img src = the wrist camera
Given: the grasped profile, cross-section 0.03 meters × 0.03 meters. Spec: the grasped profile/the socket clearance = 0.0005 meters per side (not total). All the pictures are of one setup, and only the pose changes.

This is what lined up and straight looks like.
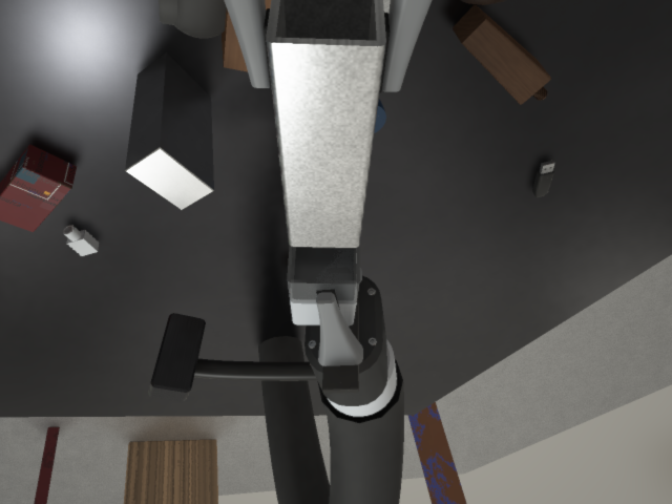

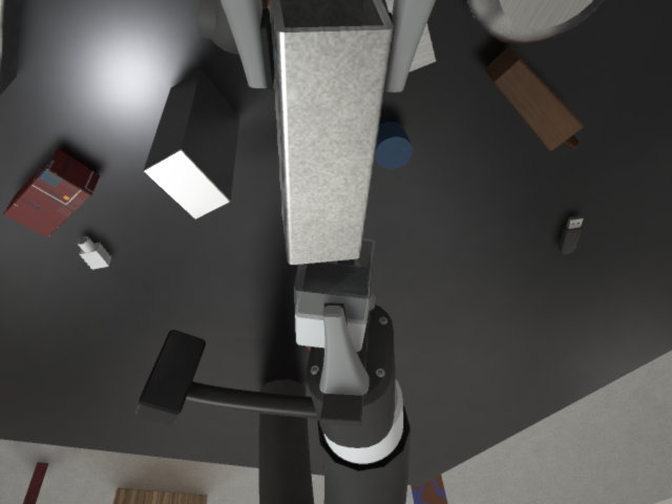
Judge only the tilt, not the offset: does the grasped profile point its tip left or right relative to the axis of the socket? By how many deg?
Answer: 0 degrees
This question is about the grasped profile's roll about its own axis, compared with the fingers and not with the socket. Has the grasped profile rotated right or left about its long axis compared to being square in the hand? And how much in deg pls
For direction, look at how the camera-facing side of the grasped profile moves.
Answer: right, 9 degrees
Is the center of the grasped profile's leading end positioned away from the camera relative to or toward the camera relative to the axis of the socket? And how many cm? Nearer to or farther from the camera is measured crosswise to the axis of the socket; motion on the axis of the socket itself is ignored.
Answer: away, 0.04 cm
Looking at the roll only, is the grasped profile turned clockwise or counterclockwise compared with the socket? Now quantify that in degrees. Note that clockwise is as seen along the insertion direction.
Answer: counterclockwise, 15 degrees
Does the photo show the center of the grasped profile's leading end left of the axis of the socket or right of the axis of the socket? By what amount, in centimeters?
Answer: left, 0.81 cm
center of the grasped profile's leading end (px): [319, 233]
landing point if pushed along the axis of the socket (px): [319, 262]

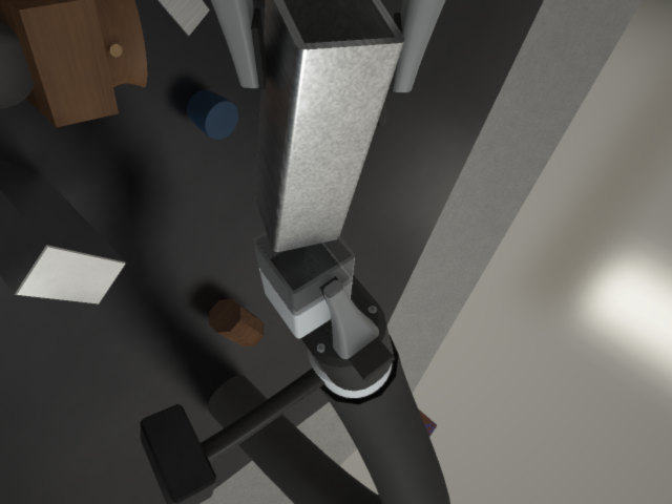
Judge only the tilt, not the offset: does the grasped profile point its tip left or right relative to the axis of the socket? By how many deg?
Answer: left, 9 degrees
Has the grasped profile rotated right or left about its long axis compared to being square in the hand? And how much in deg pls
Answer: right, 21 degrees
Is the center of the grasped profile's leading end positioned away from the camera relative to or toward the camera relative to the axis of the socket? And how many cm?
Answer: away, 0.79 cm
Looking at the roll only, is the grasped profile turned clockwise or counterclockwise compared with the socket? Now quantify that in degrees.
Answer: clockwise, 15 degrees
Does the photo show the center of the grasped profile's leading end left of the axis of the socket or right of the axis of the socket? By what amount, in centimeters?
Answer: left, 0.18 cm
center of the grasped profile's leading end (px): [297, 217]
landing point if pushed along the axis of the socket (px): [298, 233]

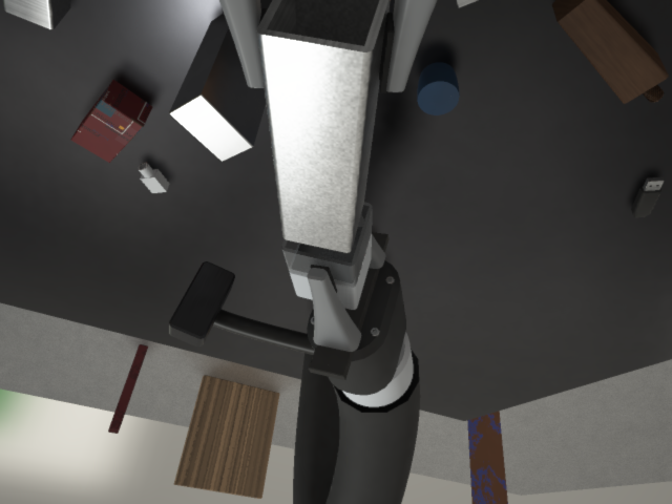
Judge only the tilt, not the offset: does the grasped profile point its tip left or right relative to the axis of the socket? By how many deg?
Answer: left, 5 degrees
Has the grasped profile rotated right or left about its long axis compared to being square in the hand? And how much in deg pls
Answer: left, 13 degrees
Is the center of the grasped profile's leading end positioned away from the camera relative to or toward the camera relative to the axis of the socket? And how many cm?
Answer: toward, 0.21 cm
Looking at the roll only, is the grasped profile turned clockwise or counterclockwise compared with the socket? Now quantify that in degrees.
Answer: counterclockwise, 3 degrees
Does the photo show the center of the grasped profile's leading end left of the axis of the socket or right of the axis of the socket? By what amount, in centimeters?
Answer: left, 0.09 cm
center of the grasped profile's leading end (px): [324, 218]
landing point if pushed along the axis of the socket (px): [326, 230]

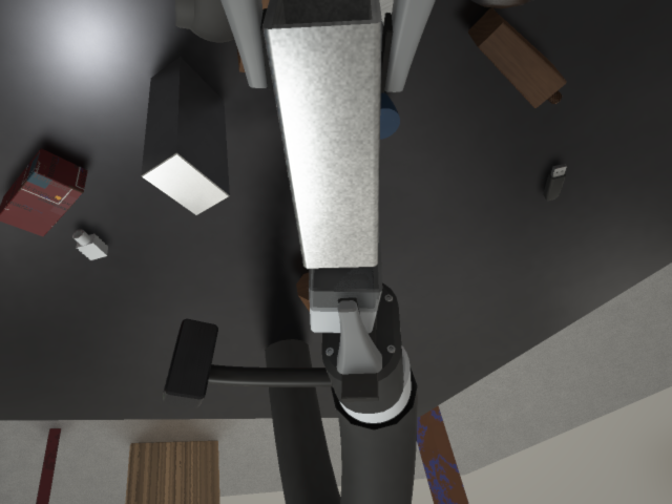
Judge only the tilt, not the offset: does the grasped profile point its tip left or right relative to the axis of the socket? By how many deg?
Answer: right, 6 degrees
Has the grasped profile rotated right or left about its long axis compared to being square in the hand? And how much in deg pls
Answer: 0 degrees
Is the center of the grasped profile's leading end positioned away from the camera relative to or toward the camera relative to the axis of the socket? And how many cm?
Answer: toward, 0.76 cm
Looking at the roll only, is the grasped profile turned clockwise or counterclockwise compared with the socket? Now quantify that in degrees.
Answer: 0 degrees
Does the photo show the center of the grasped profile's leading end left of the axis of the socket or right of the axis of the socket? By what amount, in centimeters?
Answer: left, 0.29 cm
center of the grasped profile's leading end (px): [340, 239]
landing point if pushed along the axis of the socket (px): [338, 273]

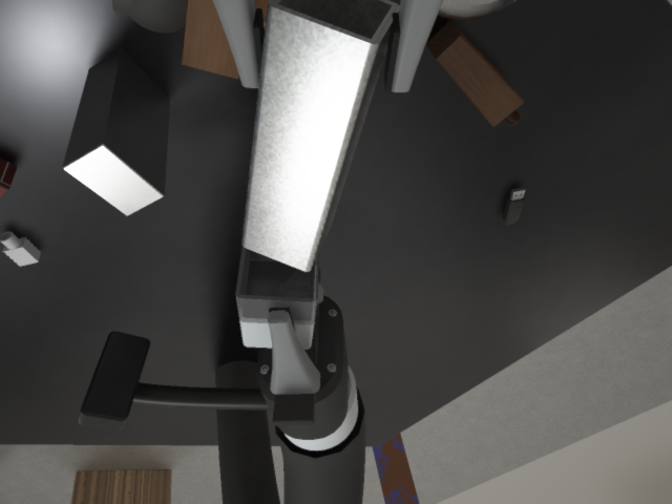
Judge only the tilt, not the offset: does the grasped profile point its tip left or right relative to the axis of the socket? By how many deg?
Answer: left, 7 degrees
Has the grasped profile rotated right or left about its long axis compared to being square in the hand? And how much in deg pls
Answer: left, 17 degrees
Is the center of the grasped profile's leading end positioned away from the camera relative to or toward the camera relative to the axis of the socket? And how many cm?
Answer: away, 0.59 cm
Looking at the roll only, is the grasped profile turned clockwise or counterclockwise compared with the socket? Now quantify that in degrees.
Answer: clockwise, 18 degrees
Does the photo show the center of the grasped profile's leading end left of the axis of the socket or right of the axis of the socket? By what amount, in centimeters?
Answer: right, 0.34 cm
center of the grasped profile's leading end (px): [288, 234]
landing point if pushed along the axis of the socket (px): [287, 254]

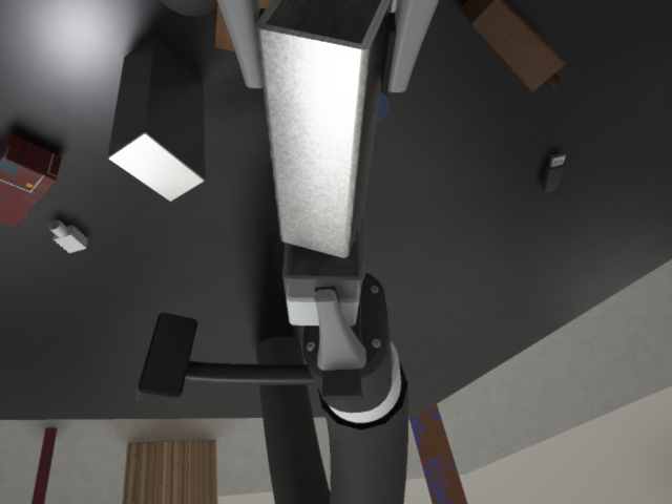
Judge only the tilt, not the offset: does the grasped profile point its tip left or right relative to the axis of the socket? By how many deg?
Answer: 0 degrees
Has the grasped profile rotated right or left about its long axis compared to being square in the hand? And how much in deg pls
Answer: left, 16 degrees
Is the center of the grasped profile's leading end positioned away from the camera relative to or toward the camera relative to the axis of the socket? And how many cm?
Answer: away, 0.61 cm
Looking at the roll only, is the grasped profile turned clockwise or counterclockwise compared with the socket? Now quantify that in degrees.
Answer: clockwise, 16 degrees
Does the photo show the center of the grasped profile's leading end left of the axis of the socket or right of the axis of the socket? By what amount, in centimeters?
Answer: left, 0.02 cm
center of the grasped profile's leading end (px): [323, 222]
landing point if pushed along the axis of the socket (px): [323, 233]

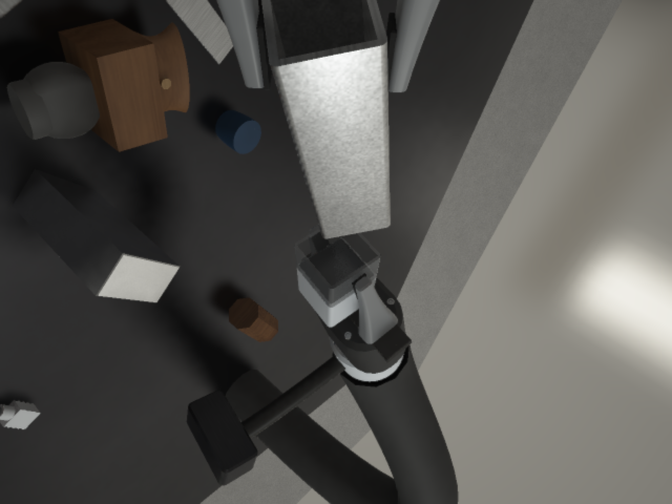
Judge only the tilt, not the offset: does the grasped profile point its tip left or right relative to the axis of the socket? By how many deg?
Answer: right, 7 degrees
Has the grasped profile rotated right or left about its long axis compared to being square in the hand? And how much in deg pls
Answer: right, 9 degrees
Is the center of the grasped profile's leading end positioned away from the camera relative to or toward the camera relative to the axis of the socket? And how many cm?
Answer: toward, 0.53 cm
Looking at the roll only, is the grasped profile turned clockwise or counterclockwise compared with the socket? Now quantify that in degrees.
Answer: clockwise, 29 degrees
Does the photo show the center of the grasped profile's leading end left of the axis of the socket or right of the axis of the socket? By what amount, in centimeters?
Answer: right, 0.51 cm
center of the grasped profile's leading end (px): [350, 203]
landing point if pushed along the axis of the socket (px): [346, 259]
